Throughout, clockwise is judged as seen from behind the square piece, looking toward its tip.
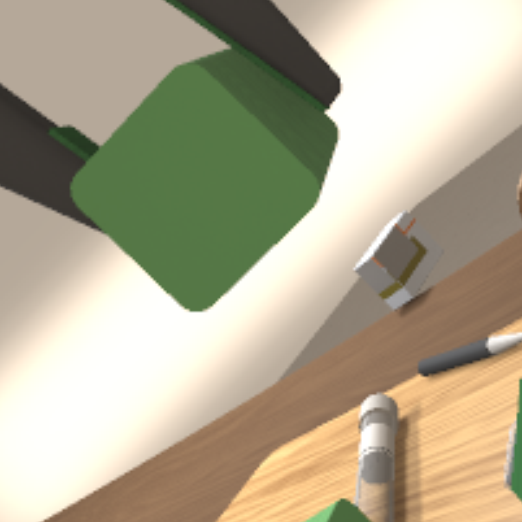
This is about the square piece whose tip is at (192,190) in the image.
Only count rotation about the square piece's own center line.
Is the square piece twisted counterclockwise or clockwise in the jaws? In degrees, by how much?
9° counterclockwise
